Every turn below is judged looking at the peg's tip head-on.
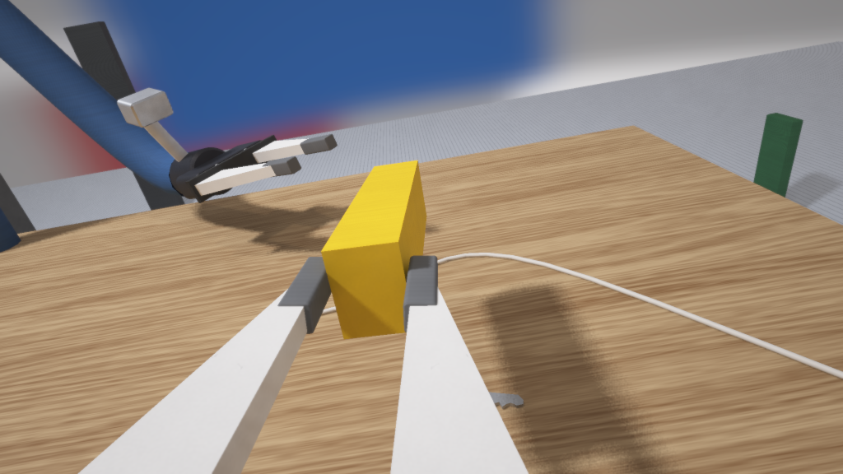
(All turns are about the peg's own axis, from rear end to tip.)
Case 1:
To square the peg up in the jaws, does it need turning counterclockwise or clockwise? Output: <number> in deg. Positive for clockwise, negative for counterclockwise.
-7.3
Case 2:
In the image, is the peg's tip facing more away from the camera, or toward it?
Away
